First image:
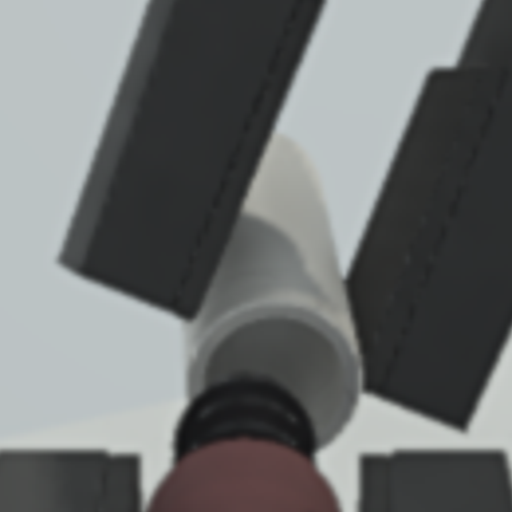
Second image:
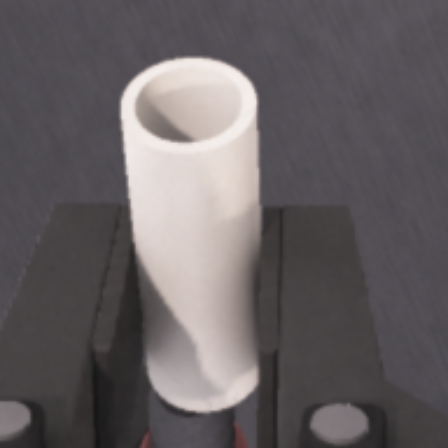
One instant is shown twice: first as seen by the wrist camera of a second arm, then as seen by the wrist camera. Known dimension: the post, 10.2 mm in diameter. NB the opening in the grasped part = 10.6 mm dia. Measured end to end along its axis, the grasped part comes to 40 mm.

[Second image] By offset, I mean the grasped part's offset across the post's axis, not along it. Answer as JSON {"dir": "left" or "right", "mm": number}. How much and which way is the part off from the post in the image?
{"dir": "right", "mm": 1.9}

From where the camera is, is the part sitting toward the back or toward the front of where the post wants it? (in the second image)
front

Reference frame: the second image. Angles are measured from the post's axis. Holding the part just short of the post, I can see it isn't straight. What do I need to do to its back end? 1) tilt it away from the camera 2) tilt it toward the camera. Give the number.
2

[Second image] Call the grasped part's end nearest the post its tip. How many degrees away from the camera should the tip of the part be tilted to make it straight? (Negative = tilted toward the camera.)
4°
